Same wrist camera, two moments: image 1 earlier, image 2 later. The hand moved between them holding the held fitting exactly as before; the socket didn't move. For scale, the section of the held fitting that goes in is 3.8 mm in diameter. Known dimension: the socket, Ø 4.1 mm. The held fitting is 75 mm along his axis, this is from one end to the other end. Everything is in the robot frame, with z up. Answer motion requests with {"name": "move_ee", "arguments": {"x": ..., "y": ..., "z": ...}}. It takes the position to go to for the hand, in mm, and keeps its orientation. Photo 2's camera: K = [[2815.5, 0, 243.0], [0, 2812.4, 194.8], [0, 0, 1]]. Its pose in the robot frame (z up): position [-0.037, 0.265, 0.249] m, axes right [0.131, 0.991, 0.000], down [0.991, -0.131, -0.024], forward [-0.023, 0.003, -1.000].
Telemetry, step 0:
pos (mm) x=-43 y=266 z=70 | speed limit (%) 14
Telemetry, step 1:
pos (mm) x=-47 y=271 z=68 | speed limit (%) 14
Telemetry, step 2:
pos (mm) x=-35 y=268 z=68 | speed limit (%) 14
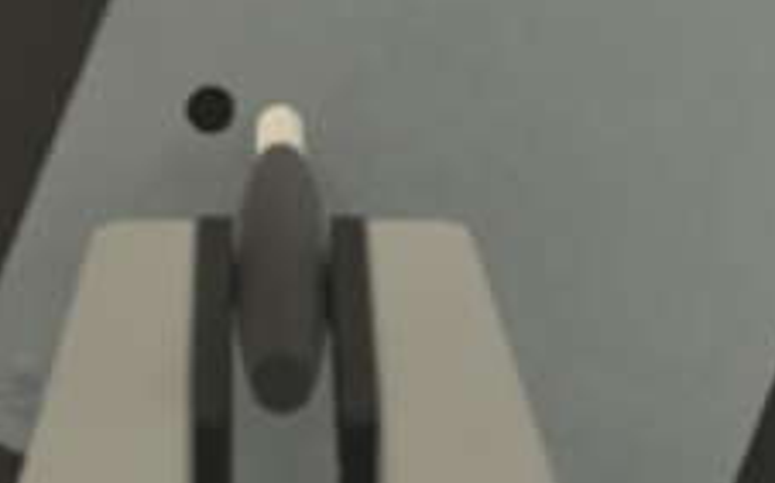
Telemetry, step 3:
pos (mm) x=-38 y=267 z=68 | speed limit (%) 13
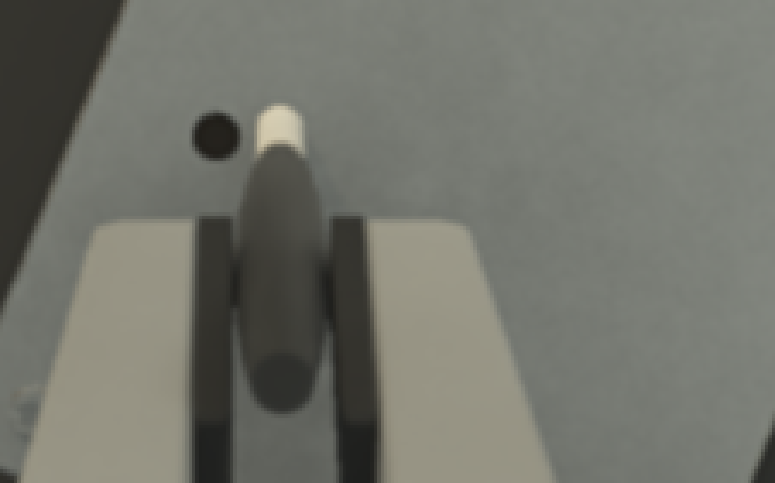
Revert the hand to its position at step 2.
{"name": "move_ee", "arguments": {"x": -35, "y": 268, "z": 68}}

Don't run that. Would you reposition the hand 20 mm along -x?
{"name": "move_ee", "arguments": {"x": -58, "y": 267, "z": 68}}
